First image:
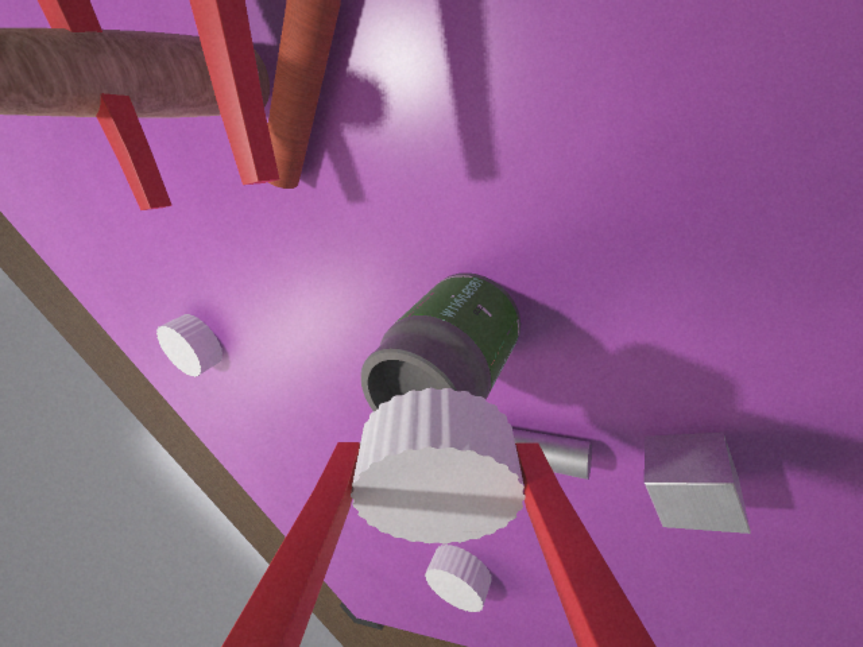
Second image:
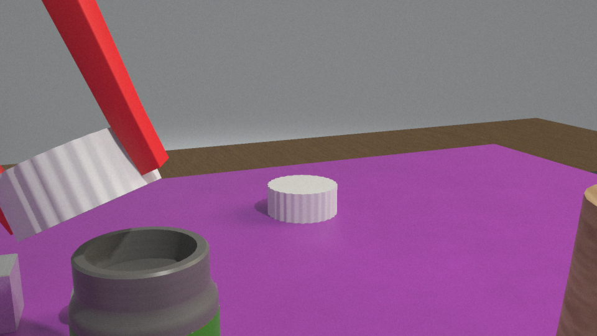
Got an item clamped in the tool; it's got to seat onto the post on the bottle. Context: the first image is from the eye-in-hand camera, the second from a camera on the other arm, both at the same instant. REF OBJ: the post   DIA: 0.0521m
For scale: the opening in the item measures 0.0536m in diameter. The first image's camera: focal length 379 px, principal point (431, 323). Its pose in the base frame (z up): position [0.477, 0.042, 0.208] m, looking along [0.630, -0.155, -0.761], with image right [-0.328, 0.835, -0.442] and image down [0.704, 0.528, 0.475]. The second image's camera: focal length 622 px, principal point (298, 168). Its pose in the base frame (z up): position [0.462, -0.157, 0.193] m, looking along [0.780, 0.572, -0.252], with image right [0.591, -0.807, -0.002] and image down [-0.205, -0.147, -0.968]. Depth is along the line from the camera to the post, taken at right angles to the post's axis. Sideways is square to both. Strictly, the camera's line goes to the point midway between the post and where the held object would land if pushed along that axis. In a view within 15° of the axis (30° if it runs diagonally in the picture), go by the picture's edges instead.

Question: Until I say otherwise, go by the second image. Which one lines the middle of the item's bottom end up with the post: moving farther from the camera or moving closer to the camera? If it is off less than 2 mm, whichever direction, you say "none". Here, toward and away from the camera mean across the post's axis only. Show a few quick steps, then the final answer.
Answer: The second image: leading end at (92, 208), post at (141, 248)
The first image: leading end at (437, 441), post at (408, 400)
Let g be the gap along the axis, d the offset away from the second image's camera, and s the offset to the right in the second image
s ≈ -17.2 mm
In the second image it looks 17.2 mm out along the axis: 0.93 g + 0.36 d + 0.01 s = 17.2
In the first image it looks 18.6 mm across the axis (right is positive): 0.87 d - 0.49 s = 18.6
Solving: g = 14.2 mm, d = 11.7 mm
Answer: closer

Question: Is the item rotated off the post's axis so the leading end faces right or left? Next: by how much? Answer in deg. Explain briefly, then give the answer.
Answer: Leading end at (92, 208)
20 mm back along its center line: (70, 162)
If it were straight, that would be at (87, 159)
The difference has a component of 18.6 px left
At about 2.74 px/mm, that's 18.6 / 2.74 = 6.8 mm
Its rear end leans asin(6.8 / 20) = 20° that way, so its leading end points right
Answer: right, 20°

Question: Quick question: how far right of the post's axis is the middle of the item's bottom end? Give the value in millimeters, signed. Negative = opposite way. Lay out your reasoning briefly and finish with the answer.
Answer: Leading end at (92, 208), post at (141, 248)
Gap along the axis ≈ 14.1 mm
Pushed straight on, it lands at (95, 242)
Its miss has a component of 45.8 px left
Scale that way ≈ 2.66 px/mm
Offset = 45.8 / 2.66 = 17.2 mm
Answer: -17.2

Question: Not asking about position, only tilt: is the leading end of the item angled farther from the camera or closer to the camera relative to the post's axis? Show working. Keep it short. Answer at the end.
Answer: If it were straight, the item would be seen about 73° from end-on
It's seen about 90° from end-on
Its rear end leans 90 - 73 = 17° farther from the camera, so its leading end points closer to the camera
Answer: closer
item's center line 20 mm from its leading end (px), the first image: (437, 489)
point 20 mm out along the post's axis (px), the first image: (383, 432)
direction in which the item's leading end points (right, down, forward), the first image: [0.01, -0.57, 0.82]
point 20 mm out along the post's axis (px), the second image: (138, 199)
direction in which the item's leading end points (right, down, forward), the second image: [0.41, 0.91, 0.07]
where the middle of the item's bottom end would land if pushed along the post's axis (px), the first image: (452, 417)

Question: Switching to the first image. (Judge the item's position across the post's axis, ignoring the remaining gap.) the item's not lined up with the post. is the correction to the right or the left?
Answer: to the left

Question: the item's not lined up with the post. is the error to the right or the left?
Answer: to the right
